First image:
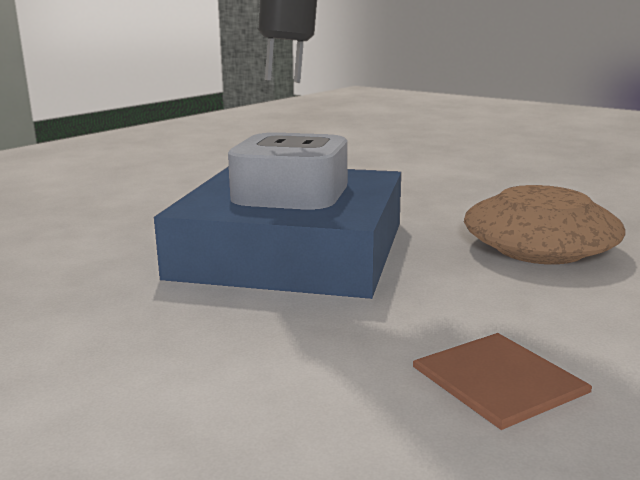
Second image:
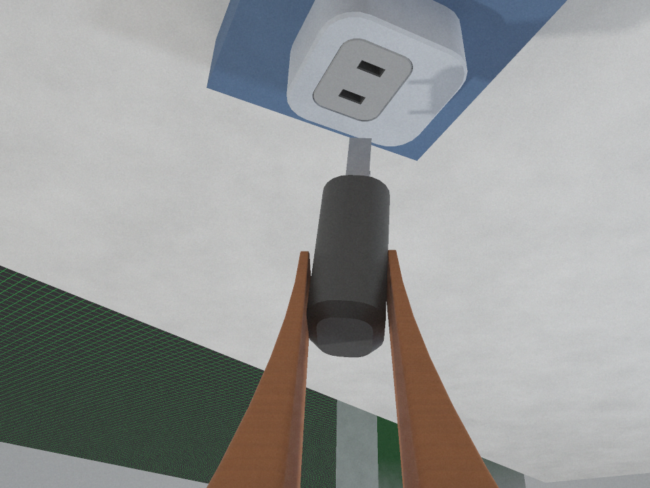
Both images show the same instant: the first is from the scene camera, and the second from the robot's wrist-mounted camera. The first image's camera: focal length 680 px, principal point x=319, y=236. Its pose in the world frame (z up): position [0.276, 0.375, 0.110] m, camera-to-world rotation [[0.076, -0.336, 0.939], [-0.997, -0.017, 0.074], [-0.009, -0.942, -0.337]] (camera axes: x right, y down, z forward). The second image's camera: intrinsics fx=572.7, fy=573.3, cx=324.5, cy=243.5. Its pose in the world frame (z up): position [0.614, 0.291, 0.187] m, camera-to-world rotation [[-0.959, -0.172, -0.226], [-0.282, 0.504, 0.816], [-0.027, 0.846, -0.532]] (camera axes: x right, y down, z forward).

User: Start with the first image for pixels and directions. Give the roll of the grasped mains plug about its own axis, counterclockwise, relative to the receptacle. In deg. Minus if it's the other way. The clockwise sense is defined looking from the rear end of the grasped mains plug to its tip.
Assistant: 27

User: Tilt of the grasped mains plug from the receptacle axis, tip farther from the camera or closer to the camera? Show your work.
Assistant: If it were straight, the grasped mains plug would be seen about 83° from end-on
It's seen about 88° from end-on
Its rear end leans 88 - 83 = 5° farther from the camera, so its tip points closer to the camera
So: closer

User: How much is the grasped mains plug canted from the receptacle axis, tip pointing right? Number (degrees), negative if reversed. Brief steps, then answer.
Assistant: Tip at x=282, y=81
30 mm back along its center line: x=288, y=8
If it were straight, that would be at x=280, y=7
The difference has a component of 7.4 px right
At about 2.42 px/mm, that's 7.4 / 2.42 = 3.1 mm
Its rear end leans asin(3.1 / 30) = 6° that way, so its tip points left
So: -6

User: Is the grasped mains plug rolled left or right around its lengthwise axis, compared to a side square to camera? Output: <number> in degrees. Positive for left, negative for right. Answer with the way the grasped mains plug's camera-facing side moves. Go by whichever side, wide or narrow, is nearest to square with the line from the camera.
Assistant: -12
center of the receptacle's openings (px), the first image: x=293, y=141
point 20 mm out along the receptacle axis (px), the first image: x=292, y=95
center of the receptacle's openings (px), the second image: x=361, y=83
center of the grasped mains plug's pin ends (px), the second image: x=360, y=155
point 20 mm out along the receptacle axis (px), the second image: x=361, y=130
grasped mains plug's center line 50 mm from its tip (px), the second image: x=348, y=296
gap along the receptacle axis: 26.0 mm
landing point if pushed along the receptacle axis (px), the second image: x=359, y=93
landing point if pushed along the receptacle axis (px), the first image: x=284, y=141

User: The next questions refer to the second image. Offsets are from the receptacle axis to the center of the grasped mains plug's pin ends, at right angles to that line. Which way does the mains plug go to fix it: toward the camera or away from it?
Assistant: Toward the camera, 4.3 mm.

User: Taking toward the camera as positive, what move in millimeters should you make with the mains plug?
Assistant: 4.3 mm
